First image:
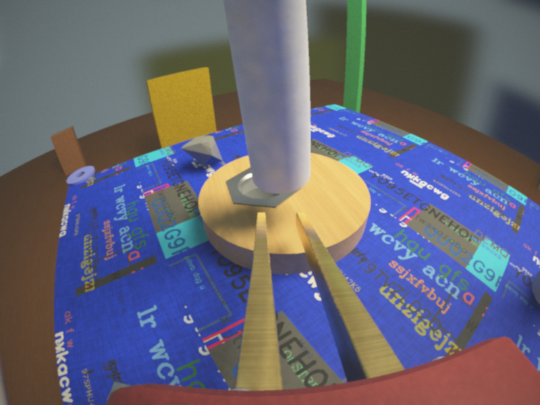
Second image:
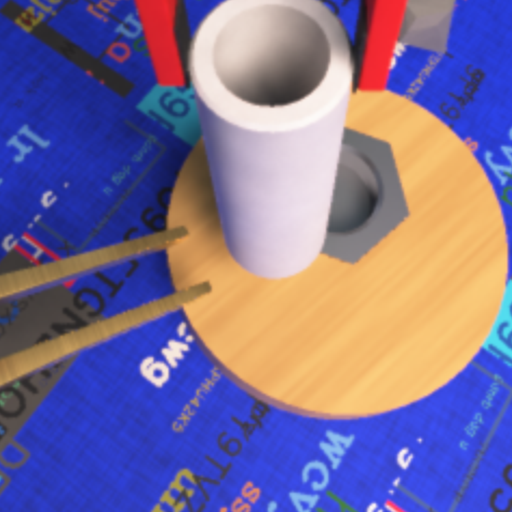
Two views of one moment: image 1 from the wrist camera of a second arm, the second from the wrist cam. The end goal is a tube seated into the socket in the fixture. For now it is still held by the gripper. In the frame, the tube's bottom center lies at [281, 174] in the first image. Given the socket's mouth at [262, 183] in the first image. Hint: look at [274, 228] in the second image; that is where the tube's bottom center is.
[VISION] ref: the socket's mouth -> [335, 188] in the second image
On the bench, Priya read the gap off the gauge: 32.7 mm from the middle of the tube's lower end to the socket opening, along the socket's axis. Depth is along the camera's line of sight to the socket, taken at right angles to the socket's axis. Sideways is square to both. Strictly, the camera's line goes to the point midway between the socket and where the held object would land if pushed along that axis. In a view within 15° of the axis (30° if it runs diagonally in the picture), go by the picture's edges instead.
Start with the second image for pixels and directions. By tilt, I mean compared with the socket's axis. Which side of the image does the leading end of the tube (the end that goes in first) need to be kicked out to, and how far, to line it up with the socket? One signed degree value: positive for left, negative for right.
7°
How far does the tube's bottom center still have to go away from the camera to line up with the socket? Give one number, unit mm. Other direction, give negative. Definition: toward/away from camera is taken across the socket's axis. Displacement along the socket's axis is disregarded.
39.1
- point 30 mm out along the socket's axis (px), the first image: [260, 152]
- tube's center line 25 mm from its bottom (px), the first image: [278, 141]
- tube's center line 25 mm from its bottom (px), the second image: [274, 206]
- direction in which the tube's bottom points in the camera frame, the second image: [0.00, 0.43, 0.90]
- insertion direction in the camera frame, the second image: [-0.12, 0.42, 0.90]
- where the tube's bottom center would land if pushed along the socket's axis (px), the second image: [265, 251]
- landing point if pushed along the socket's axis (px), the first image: [281, 212]
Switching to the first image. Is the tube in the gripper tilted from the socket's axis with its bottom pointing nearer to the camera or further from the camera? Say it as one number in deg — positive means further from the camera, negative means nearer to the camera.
6
